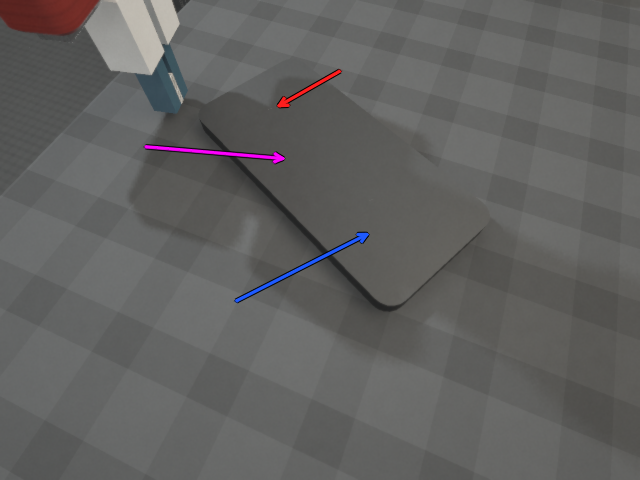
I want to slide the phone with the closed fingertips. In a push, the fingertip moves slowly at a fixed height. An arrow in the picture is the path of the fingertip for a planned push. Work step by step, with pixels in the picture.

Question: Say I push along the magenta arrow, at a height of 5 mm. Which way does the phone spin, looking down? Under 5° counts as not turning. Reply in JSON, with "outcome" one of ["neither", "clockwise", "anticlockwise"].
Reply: Center of mass: (332, 164)
Path: (146, 146) to (282, 158)
Looking along the push, its line passes 1 mm left of the center of mass.
The fingertip meets that side 47° from head-on, so it slides along it, and the force ends up left of the center of mass.
That turns it clockwise.
Answer: {"outcome": "clockwise"}
